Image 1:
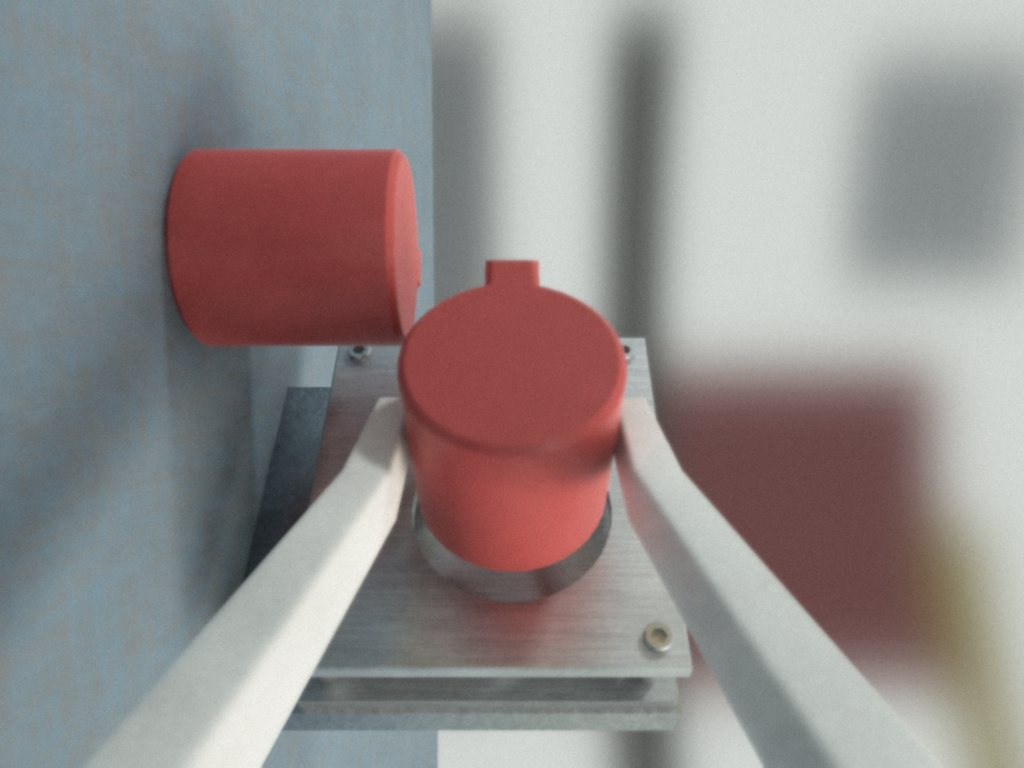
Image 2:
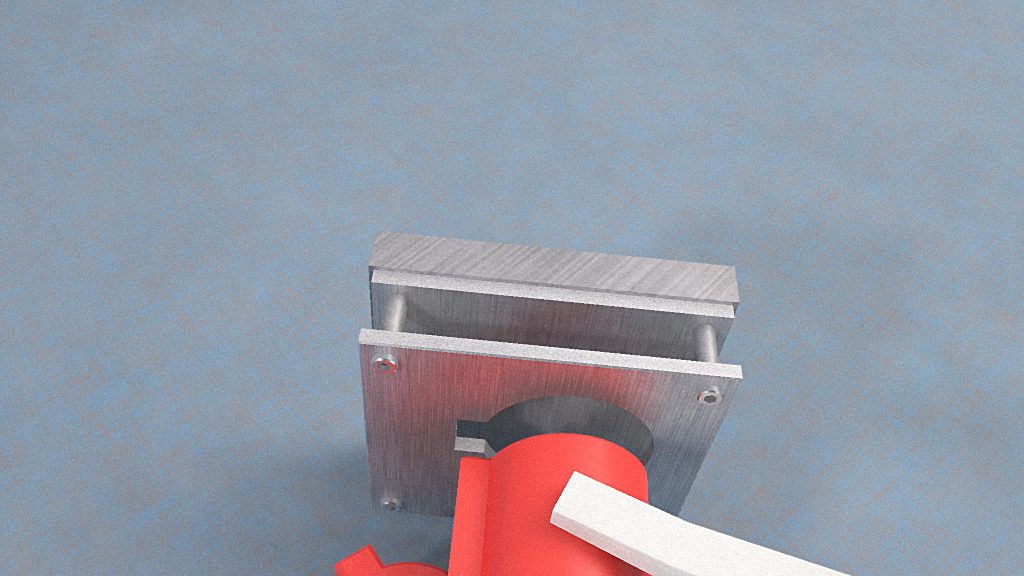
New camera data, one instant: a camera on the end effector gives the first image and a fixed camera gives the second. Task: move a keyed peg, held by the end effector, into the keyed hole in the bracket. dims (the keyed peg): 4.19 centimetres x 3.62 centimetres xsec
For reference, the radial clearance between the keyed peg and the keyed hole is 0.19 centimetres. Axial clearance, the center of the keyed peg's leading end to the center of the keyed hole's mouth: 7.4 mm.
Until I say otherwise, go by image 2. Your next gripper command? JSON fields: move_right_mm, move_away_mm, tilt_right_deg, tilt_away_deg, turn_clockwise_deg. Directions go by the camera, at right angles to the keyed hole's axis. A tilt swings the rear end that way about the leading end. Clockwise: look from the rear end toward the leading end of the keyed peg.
{"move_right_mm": 0.0, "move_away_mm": 0.0, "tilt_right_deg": 0, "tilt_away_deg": 0, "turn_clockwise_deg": 0}
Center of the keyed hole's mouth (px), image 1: (511, 508)
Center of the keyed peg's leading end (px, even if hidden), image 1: (511, 488)
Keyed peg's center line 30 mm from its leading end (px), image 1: (512, 390)
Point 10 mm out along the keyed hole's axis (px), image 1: (511, 480)
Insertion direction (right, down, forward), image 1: [0.00, 0.64, 0.77]
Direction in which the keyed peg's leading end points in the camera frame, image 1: [0.00, 0.64, 0.77]
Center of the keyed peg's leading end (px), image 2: (566, 473)
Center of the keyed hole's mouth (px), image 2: (566, 445)
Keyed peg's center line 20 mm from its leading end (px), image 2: (564, 557)
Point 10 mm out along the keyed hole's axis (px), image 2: (565, 484)
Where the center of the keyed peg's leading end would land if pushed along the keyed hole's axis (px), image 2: (566, 445)
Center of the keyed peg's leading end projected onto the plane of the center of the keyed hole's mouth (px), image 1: (511, 508)
